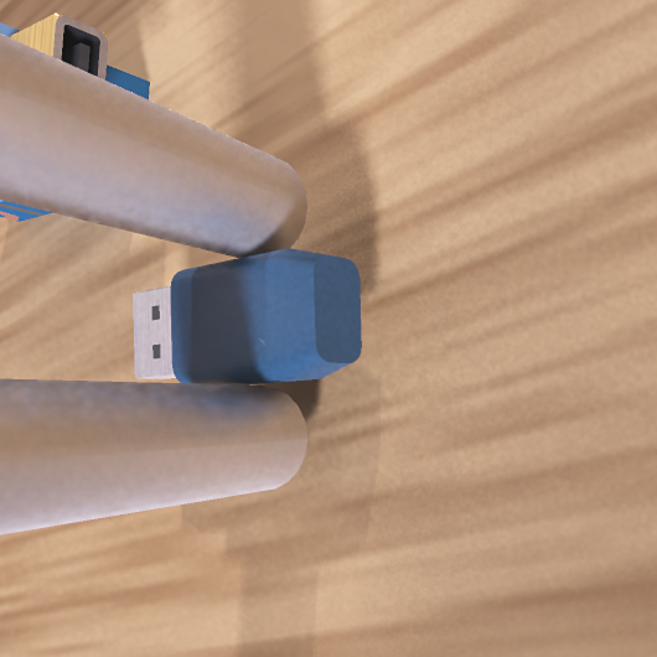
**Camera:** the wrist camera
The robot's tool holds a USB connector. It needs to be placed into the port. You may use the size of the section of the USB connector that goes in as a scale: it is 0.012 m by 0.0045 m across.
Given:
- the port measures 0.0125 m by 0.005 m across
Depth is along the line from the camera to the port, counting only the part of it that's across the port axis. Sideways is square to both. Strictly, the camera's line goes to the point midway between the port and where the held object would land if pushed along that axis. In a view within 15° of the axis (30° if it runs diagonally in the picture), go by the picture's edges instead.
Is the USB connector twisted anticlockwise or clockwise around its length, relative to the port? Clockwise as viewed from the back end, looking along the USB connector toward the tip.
anticlockwise
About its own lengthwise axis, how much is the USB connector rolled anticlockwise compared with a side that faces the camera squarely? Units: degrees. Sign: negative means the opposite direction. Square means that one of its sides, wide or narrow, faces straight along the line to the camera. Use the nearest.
-10.9
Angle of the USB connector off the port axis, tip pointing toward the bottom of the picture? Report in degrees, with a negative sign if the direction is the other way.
0.9
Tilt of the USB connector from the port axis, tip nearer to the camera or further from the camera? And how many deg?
nearer, 0.8°
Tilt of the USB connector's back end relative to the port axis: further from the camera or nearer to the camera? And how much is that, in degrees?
further, 0.8°
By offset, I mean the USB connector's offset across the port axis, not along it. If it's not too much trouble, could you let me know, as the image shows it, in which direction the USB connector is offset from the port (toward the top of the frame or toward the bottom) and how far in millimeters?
Toward the bottom of the frame, 36.3 mm
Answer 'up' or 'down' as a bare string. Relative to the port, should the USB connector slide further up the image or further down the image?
up
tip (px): (148, 336)
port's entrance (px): (79, 73)
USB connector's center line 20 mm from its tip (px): (236, 324)
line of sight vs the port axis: 32.2°
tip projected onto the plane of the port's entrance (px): (120, 339)
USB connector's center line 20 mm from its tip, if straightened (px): (235, 327)
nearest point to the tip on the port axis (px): (107, 61)
